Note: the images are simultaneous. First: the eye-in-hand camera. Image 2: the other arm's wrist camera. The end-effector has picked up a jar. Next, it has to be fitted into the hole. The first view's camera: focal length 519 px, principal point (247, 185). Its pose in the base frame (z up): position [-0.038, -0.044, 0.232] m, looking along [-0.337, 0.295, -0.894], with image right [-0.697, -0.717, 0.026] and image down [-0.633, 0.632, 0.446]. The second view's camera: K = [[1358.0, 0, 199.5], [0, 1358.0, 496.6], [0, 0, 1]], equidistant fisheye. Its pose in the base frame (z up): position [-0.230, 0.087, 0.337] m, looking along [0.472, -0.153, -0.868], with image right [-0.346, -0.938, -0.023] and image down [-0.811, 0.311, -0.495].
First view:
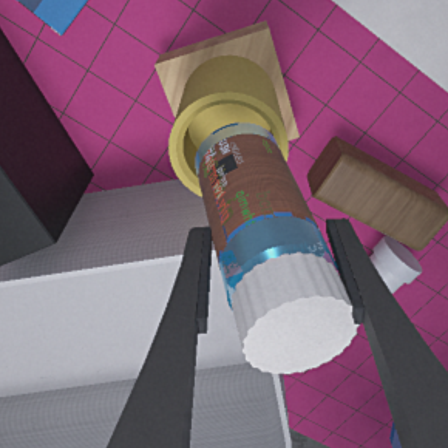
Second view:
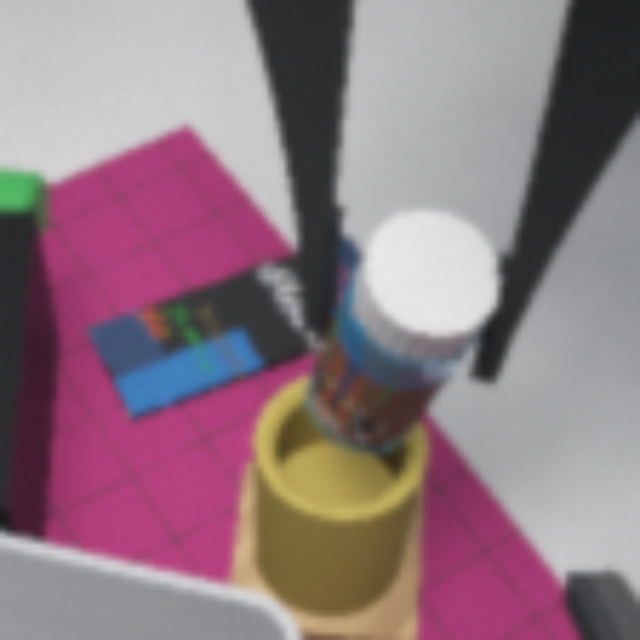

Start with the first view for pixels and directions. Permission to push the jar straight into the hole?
Not yet. Swing the jar's back end 11° left and 10° towards the camera, pivoting on its leading end. Move the jar 0.0024 m left and 0.0037 m away from the camera. Then guide it straight in.
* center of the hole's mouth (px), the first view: (228, 150)
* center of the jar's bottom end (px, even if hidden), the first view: (236, 156)
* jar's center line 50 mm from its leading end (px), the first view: (278, 273)
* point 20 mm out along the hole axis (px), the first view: (228, 176)
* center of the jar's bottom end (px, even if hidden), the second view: (361, 402)
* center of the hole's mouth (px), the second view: (341, 443)
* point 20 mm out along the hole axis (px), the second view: (347, 394)
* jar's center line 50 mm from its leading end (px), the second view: (411, 312)
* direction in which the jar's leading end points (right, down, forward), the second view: [-0.08, 0.27, 0.96]
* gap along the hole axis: 0.0136 m
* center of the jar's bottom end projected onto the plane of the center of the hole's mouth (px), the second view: (357, 434)
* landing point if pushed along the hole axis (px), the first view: (236, 140)
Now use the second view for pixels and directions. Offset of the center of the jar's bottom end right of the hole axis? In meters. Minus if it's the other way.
0.0033
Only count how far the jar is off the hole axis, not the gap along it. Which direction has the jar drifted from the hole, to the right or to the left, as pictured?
It has drifted to the right.
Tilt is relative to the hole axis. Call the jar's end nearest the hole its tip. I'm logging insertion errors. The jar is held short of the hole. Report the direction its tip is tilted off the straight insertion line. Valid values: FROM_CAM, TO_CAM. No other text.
FROM_CAM
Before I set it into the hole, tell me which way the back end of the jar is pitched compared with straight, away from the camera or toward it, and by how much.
Toward the camera by 13°
